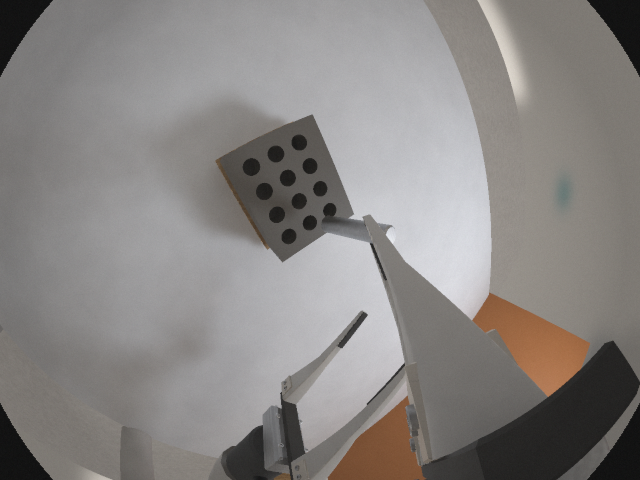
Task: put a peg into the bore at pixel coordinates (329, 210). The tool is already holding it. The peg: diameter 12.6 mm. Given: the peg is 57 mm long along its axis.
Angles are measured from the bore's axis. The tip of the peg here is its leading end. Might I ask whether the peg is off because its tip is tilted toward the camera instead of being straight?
Yes
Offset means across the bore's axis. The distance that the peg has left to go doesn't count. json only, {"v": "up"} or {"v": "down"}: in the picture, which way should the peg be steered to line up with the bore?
{"v": "up"}
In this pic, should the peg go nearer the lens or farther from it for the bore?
Farther
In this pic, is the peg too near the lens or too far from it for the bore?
Too near
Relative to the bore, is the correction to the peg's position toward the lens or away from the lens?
Away from the lens
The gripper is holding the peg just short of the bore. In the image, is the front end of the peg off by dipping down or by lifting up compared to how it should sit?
down
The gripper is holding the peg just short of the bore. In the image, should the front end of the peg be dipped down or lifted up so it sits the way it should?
up
